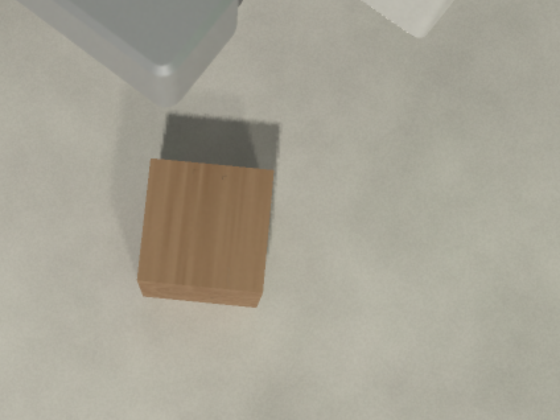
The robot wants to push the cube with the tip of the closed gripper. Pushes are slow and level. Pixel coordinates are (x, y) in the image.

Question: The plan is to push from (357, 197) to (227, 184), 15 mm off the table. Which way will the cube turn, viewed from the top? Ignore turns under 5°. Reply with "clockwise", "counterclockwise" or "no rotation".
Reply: counterclockwise
